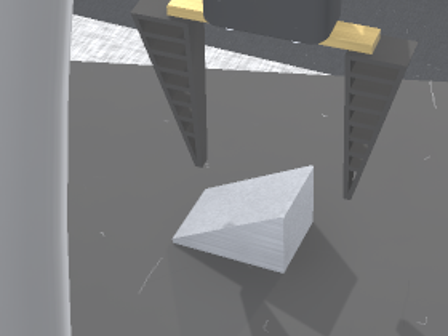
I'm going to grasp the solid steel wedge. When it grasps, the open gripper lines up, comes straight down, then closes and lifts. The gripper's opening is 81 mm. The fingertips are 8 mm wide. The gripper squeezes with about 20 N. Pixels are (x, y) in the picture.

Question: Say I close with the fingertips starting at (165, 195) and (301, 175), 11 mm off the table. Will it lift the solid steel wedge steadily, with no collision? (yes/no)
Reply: no
